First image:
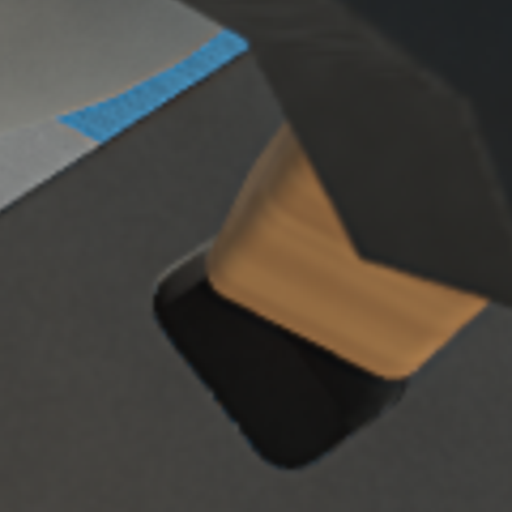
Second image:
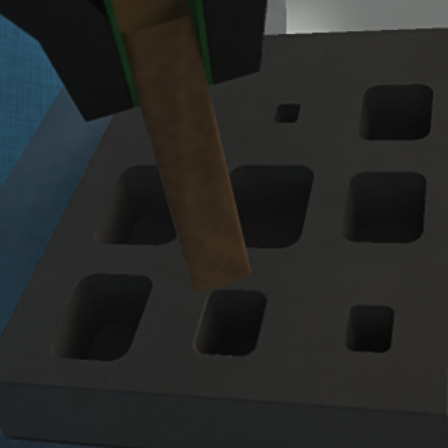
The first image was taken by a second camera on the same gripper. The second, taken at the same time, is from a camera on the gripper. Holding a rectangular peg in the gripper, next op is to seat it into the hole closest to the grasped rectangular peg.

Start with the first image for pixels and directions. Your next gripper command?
Roll the rectangular peg 27° clockwise, as seen from its back end. Then push it straight in.
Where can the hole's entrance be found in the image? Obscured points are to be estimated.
[280, 338]
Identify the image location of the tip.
[338, 262]
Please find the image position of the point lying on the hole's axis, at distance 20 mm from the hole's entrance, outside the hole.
[352, 257]
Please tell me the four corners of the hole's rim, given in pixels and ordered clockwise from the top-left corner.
[137, 293], [277, 197], [419, 382], [284, 483]
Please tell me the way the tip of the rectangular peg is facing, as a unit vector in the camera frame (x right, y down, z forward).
[-0.37, 0.30, 0.88]
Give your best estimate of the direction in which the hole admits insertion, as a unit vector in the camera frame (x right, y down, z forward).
[-0.37, 0.30, 0.88]
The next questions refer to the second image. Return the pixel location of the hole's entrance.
[230, 321]
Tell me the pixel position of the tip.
[214, 258]
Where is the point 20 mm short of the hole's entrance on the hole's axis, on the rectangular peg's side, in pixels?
[212, 249]
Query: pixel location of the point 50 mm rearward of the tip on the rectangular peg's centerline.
[155, 31]
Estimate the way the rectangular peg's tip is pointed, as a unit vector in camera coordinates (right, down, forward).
[0.18, 0.80, 0.57]
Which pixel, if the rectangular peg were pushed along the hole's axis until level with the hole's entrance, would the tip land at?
[231, 323]
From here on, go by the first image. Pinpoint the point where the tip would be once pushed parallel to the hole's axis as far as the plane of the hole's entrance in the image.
[273, 335]
